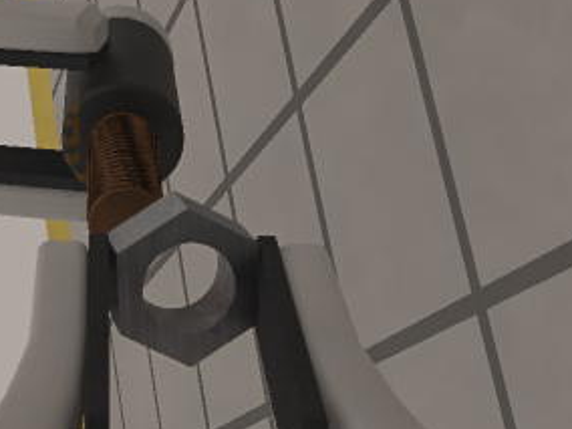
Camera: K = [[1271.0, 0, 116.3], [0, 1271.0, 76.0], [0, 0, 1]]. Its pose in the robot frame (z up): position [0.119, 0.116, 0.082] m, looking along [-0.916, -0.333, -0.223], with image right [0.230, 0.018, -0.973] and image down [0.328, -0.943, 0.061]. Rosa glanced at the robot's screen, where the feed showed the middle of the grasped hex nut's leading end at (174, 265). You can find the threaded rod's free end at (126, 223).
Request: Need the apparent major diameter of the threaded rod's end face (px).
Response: 77 px

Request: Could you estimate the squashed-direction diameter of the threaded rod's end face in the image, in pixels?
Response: 69 px

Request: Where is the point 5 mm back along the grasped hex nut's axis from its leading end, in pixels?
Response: (185, 282)

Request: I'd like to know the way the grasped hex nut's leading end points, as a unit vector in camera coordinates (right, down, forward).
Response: [-0.15, -0.15, 0.98]

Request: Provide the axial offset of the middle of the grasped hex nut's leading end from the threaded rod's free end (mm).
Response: 7 mm

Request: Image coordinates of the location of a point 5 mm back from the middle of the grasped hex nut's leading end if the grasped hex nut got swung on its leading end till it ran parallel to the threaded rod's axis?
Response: (177, 291)

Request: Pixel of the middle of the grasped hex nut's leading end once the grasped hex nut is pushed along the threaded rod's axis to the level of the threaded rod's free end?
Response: (170, 231)

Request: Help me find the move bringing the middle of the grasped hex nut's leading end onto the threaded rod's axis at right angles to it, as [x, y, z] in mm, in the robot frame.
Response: [-1.0, 0.8, 4.3]

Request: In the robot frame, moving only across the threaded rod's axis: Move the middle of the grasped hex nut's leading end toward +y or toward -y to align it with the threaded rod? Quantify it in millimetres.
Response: +y, 1 mm

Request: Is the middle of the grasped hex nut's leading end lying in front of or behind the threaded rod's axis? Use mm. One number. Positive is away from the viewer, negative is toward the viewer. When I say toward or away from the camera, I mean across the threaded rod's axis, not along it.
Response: 1

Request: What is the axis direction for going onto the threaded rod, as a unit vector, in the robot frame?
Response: [-0.98, 0.00, -0.22]

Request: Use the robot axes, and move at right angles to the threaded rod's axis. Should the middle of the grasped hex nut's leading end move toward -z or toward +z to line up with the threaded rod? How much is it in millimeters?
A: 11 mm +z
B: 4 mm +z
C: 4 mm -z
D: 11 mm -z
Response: B

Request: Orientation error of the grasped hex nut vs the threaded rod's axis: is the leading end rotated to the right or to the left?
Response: left

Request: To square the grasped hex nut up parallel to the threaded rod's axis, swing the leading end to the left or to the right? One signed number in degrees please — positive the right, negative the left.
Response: 9

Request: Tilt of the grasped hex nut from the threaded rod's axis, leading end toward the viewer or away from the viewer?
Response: away
